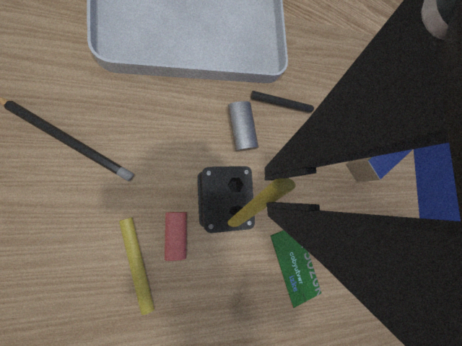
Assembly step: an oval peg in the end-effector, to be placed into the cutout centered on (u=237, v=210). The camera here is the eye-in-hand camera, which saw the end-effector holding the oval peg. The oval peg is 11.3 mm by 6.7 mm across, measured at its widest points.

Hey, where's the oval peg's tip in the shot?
(234, 222)
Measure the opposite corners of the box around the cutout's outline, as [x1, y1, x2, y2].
[230, 206, 243, 215]
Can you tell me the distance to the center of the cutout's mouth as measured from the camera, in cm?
19.1 cm
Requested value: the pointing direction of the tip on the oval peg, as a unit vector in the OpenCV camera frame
[-0.24, 0.39, 0.89]
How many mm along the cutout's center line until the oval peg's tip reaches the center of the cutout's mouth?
Can't tell exactly at this size: probably 8 to 28 mm. A closer look would help.
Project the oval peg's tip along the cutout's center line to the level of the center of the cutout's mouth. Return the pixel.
(229, 220)
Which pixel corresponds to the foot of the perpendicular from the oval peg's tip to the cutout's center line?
(242, 211)
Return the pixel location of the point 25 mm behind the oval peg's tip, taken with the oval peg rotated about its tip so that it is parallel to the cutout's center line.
(244, 226)
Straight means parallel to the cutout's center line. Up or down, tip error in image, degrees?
Down 16.4°
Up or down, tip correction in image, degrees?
Up 16.4°
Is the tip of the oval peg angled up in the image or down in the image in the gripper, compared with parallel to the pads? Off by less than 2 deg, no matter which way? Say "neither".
Down
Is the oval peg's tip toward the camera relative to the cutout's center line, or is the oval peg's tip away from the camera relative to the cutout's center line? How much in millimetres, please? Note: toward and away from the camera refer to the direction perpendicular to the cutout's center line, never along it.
Toward, 4 mm
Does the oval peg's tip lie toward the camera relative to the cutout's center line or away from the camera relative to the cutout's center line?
Toward
